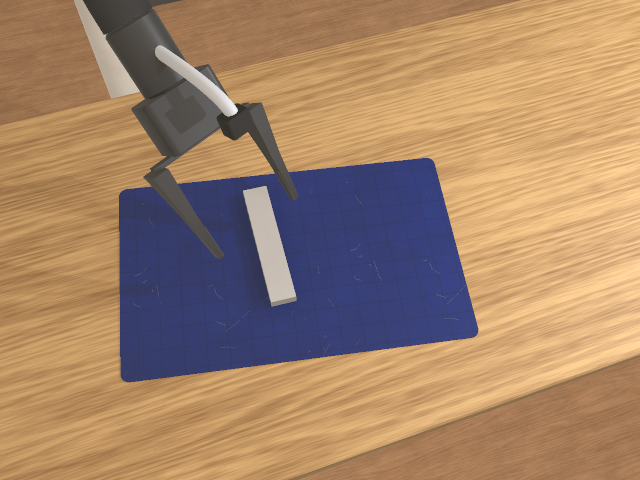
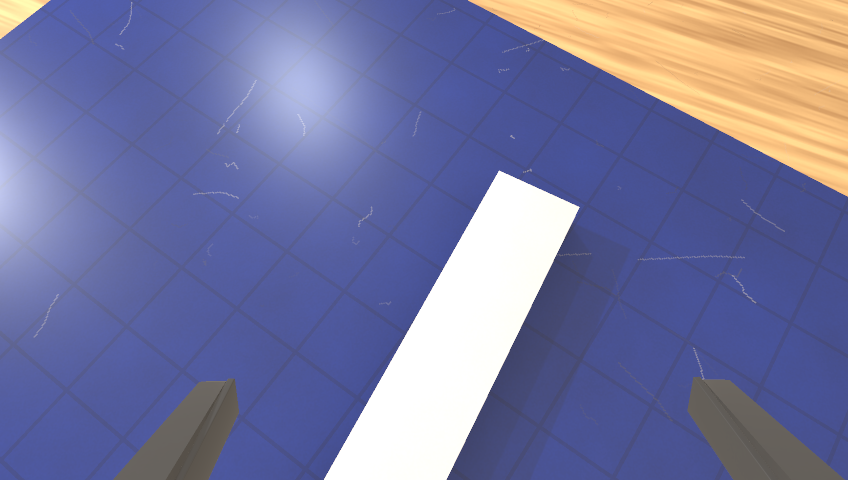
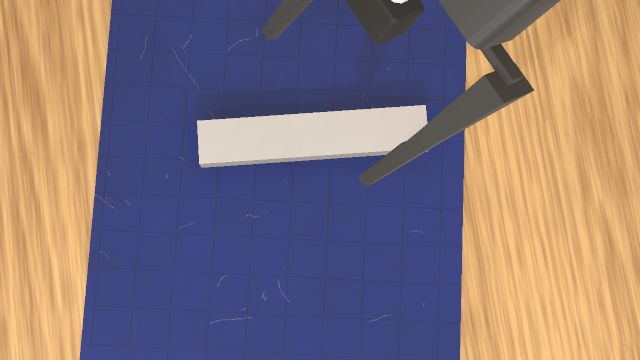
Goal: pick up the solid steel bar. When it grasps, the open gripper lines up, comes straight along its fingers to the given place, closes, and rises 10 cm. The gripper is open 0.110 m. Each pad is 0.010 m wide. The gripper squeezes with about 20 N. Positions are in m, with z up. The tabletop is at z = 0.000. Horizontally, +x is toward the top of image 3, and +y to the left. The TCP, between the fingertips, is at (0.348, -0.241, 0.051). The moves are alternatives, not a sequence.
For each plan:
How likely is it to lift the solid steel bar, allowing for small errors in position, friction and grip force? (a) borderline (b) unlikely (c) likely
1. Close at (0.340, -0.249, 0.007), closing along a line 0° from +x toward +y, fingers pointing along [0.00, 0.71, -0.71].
c
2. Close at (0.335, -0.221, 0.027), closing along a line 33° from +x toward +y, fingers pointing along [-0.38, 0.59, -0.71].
b
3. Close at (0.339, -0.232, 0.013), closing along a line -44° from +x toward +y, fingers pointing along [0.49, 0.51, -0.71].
b
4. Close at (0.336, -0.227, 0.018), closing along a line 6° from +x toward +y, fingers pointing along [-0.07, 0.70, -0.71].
a
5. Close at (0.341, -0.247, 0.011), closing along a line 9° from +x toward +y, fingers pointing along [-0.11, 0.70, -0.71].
c
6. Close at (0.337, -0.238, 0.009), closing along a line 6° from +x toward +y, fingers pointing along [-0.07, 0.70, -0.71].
c
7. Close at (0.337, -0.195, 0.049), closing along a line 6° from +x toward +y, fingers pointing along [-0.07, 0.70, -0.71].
b
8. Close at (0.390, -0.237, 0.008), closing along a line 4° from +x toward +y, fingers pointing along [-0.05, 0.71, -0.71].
b
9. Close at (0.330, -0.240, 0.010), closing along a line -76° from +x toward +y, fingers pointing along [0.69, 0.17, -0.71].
b
